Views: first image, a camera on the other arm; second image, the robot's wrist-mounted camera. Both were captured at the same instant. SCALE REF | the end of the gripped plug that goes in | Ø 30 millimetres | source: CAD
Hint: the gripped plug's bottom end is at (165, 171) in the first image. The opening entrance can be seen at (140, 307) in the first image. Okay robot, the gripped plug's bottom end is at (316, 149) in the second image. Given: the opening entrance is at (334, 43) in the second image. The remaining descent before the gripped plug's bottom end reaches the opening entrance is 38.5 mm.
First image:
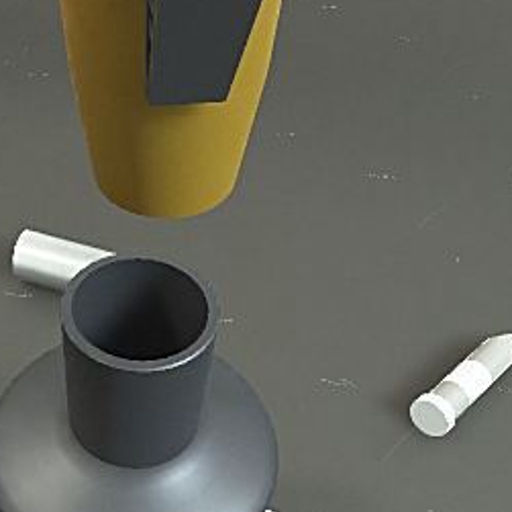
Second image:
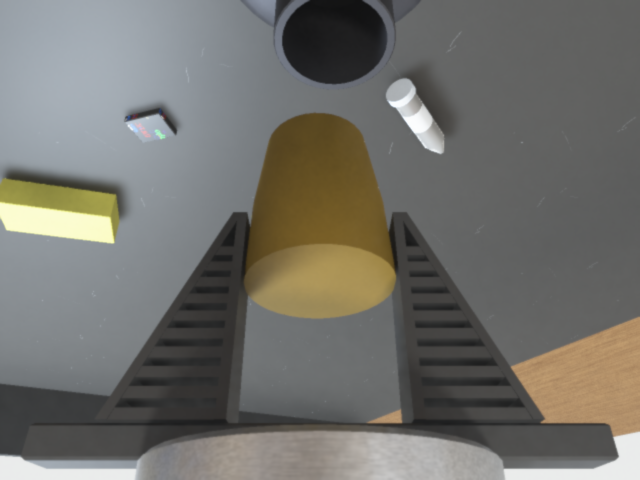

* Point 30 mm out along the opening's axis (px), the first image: (146, 194)
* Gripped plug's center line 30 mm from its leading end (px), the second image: (319, 250)
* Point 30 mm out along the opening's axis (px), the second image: (336, 119)
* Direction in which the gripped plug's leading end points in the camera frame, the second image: [-0.02, -0.83, 0.56]
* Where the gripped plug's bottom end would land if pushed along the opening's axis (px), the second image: (317, 49)
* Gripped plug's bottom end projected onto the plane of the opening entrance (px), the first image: (153, 323)
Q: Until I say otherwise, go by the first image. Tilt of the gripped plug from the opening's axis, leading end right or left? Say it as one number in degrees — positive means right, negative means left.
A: 2
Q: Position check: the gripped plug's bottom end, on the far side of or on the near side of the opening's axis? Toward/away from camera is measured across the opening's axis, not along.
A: Near side
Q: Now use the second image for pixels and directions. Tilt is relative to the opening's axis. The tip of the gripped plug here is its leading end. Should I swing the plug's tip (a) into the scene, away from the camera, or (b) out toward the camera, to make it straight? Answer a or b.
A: b
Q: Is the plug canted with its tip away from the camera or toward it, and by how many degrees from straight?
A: Tip away from the camera, 2°
